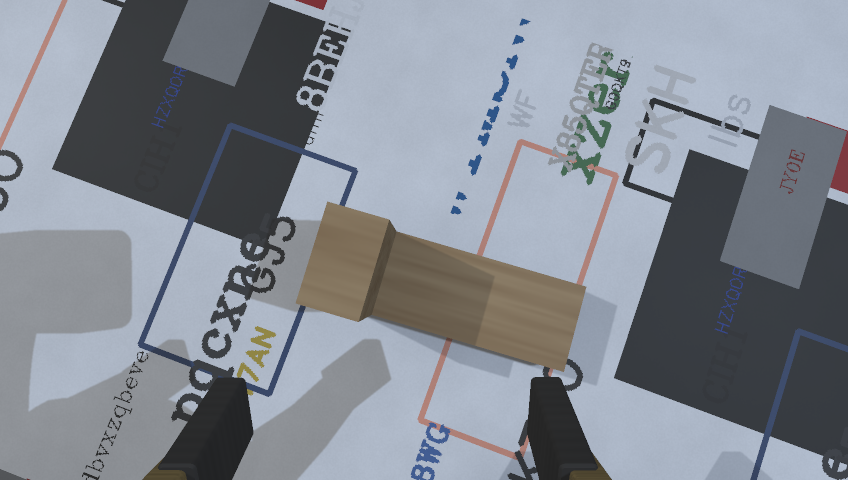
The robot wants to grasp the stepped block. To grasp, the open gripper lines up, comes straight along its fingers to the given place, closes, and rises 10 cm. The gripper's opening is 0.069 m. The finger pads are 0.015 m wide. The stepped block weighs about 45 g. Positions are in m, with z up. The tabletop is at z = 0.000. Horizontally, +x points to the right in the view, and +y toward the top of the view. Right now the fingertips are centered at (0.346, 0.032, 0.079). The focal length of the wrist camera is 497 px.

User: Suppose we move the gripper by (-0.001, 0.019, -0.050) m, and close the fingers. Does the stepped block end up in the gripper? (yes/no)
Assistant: yes
